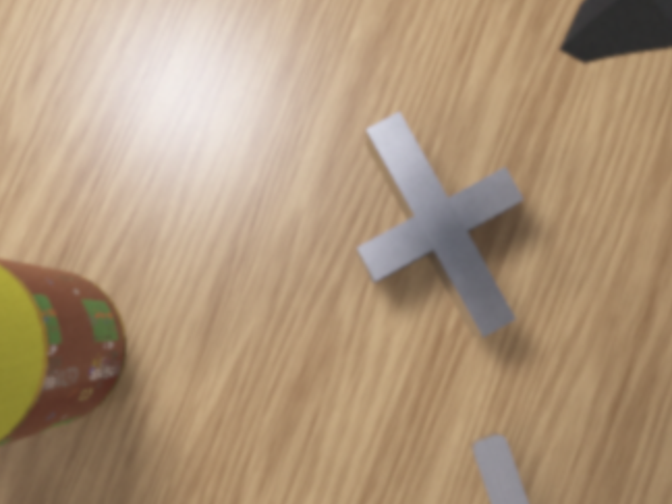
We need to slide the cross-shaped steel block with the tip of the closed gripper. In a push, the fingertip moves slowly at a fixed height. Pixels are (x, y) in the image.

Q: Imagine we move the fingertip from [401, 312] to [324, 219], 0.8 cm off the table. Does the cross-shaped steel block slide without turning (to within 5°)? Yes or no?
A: No

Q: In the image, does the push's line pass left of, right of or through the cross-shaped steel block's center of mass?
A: Left of it
